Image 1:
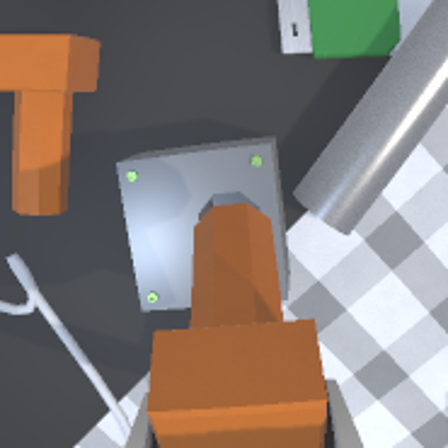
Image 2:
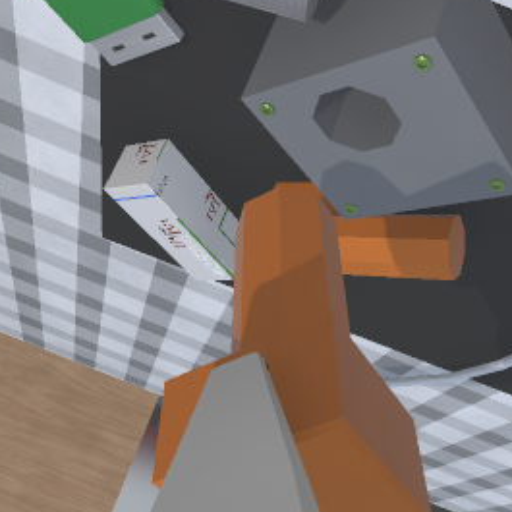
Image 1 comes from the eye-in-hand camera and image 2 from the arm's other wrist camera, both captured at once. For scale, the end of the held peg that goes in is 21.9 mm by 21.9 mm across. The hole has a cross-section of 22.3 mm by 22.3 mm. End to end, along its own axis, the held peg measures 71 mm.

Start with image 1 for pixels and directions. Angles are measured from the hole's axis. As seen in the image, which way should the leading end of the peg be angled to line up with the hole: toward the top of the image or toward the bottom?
bottom
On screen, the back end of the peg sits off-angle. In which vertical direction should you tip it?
Up
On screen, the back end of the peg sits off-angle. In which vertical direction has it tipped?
Down
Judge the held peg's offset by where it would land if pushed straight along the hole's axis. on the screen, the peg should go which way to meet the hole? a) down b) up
a
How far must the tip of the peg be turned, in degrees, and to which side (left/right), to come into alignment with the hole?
8 degrees, right
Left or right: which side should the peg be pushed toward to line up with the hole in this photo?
left
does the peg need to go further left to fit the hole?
yes
